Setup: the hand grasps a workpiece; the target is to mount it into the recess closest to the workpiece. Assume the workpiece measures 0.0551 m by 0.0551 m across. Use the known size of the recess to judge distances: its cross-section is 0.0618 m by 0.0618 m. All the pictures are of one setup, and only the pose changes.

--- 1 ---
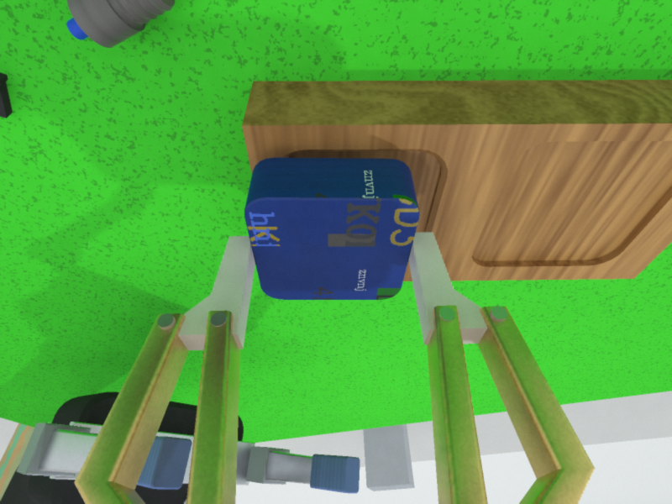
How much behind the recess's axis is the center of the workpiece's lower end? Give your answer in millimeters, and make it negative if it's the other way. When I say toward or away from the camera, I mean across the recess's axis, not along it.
-8.3

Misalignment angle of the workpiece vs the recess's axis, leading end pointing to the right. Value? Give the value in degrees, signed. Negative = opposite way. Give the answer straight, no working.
1

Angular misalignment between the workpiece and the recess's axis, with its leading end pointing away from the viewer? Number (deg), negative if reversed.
0

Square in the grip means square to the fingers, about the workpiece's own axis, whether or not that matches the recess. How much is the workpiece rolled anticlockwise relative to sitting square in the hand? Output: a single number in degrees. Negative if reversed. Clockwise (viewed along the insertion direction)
-1
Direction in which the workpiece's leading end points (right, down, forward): [-0.01, -0.76, 0.65]

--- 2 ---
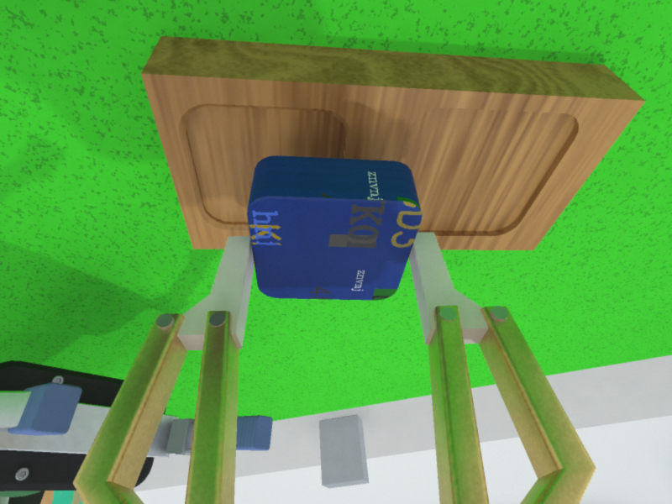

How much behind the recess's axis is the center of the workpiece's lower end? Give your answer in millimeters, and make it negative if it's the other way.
-1.8

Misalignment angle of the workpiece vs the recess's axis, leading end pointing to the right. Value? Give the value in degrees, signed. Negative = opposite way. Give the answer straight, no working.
3

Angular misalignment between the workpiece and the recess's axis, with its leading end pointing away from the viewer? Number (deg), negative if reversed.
0

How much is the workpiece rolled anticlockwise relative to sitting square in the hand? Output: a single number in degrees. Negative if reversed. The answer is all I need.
-4
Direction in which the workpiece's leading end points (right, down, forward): [-0.02, -0.77, 0.64]

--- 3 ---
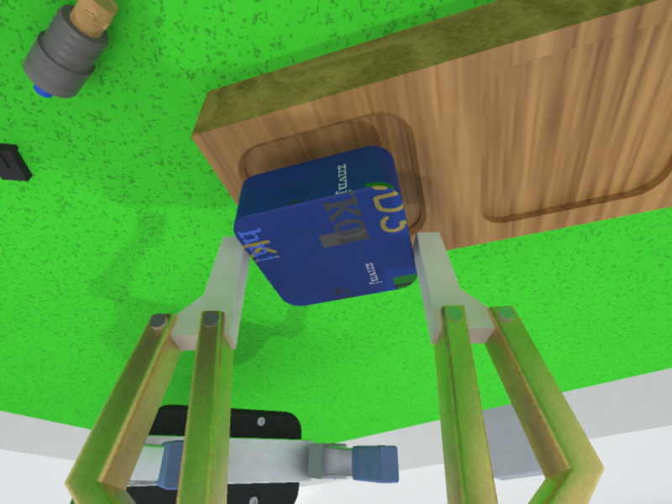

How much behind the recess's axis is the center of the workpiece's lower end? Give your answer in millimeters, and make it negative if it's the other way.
0.6

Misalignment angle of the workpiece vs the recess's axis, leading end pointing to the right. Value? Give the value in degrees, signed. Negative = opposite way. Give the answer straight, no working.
0

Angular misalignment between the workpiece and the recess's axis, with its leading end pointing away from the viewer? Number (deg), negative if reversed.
0

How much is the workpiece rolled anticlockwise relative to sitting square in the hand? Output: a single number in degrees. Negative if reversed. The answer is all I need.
16
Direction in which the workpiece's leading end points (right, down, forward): [-0.02, -0.77, 0.64]

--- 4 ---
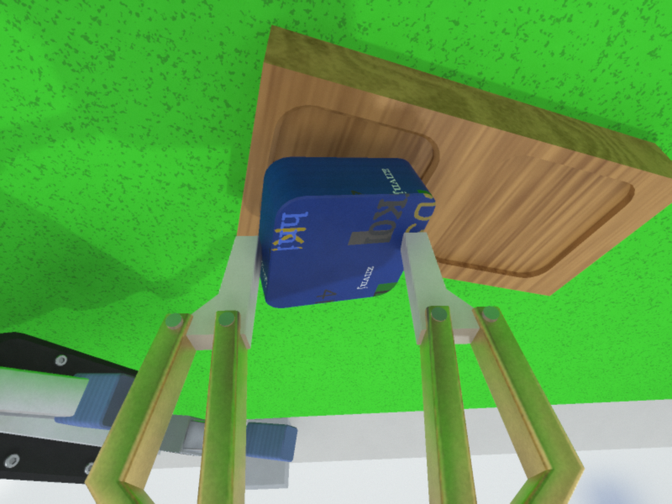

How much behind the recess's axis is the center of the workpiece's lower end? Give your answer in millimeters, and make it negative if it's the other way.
-1.8

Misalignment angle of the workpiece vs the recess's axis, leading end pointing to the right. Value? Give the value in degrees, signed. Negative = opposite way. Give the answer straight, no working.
-16

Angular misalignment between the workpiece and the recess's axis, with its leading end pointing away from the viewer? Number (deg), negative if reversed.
0

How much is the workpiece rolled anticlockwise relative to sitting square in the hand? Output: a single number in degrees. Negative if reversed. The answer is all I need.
-13
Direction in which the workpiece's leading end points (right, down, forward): [-0.29, -0.73, 0.62]

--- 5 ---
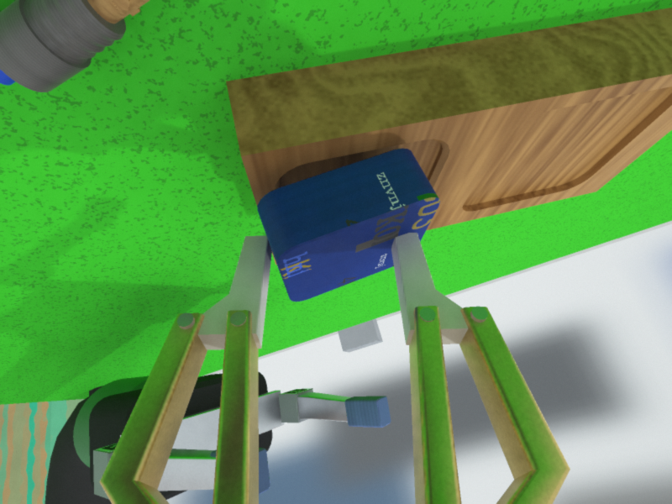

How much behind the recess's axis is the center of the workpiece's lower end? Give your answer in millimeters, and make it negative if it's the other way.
-12.0

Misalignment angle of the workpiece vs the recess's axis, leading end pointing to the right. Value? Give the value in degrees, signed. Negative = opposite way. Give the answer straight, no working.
-7

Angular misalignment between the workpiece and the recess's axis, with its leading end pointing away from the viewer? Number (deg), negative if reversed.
-1

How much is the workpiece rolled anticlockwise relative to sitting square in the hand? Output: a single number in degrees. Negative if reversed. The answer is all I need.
-1
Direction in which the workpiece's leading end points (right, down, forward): [-0.38, -0.86, 0.36]

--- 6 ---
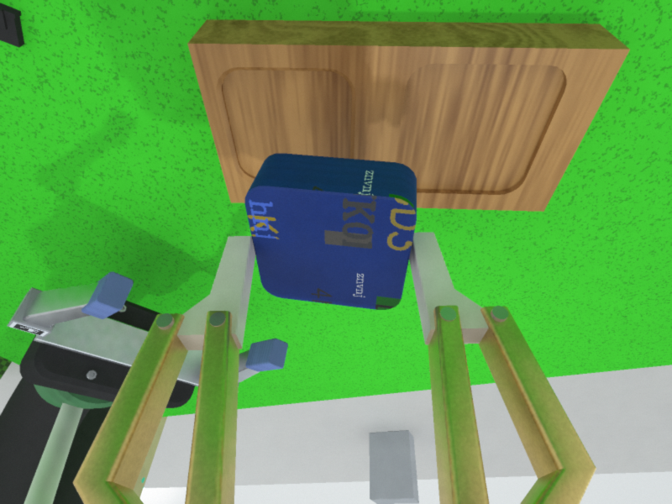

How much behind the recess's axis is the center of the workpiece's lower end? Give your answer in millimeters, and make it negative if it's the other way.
-6.8

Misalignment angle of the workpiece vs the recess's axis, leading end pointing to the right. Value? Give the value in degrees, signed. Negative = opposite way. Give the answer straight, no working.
6

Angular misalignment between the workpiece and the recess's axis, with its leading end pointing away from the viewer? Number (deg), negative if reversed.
2

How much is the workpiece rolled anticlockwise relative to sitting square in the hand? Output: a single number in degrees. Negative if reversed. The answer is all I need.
0
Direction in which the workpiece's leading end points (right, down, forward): [0.15, -0.70, 0.70]

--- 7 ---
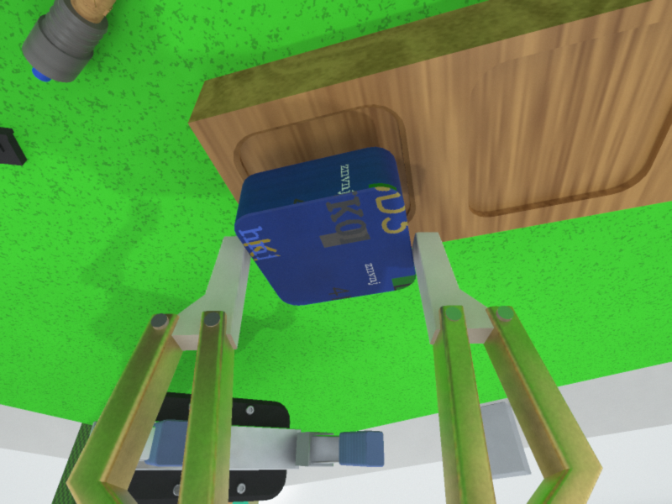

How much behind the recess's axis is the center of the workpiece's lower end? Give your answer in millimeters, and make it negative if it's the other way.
0.4

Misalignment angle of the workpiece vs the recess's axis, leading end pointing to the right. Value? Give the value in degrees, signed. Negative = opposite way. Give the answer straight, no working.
0

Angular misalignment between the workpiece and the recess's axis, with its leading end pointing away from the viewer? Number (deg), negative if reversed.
0

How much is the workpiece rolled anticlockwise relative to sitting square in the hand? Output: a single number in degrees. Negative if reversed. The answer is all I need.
14
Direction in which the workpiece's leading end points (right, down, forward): [-0.02, -0.77, 0.64]

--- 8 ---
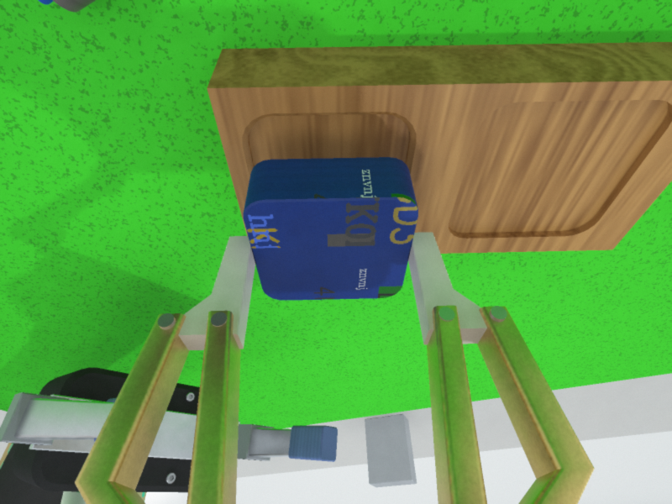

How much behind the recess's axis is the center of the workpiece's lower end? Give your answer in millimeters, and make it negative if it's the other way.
0.0

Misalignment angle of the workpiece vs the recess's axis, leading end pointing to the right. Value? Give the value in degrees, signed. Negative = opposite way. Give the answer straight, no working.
0

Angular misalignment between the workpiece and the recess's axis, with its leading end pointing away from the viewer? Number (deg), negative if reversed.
0

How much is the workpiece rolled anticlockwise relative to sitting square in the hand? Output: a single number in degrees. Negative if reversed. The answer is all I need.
0
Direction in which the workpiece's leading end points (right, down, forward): [-0.02, -0.77, 0.64]
